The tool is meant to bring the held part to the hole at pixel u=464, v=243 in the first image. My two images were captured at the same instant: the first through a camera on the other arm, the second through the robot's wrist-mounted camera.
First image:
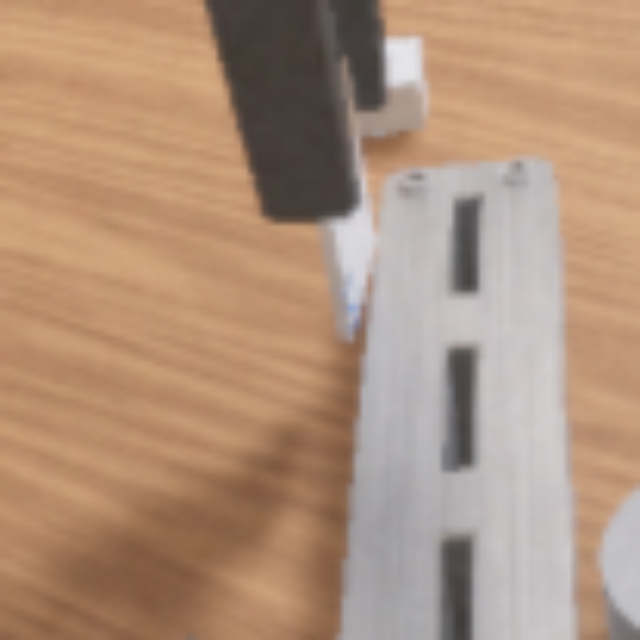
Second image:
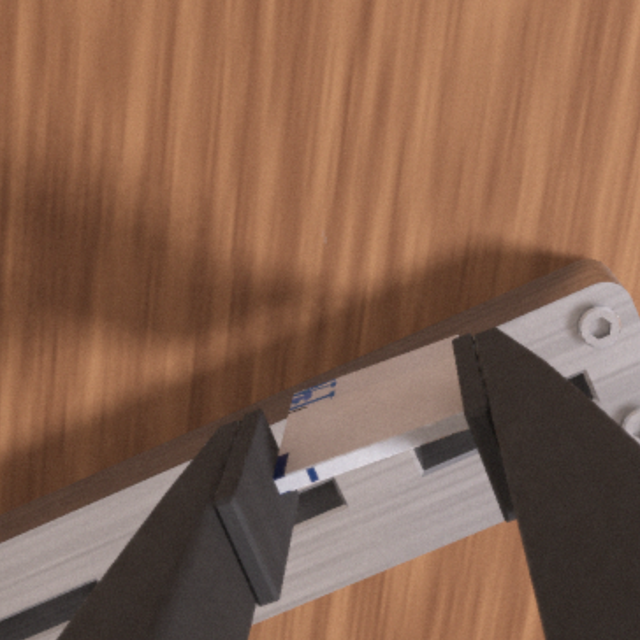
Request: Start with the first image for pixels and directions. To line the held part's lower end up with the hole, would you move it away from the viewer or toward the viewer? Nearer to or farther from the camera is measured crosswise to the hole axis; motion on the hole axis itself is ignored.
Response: Away

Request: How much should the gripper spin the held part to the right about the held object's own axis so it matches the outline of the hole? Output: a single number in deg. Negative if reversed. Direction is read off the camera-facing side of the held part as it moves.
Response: 4

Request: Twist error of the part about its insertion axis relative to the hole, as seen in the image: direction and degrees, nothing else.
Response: clockwise 4°

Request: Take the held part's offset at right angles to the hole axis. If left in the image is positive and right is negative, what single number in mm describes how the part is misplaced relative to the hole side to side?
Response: +16 mm

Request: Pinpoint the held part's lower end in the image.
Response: (357, 288)

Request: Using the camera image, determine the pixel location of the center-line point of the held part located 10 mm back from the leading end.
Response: (347, 229)

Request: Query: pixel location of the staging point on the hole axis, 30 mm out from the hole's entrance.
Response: (441, 63)

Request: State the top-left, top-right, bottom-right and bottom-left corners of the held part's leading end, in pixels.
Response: (361, 242), (375, 241), (353, 338), (339, 338)

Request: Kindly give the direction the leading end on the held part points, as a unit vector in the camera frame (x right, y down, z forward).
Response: [0.02, 0.78, 0.63]

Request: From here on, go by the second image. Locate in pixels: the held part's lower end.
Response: (377, 370)

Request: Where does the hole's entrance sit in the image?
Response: (502, 423)

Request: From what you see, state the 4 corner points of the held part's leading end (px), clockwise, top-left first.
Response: (293, 393), (457, 334), (463, 347), (299, 406)

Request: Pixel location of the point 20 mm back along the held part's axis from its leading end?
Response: (375, 418)

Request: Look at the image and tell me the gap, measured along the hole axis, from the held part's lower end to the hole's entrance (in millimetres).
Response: 2 mm

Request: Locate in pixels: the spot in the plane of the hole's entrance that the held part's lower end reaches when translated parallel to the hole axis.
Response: (377, 366)

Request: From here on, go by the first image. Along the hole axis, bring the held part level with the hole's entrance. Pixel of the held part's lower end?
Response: (359, 299)
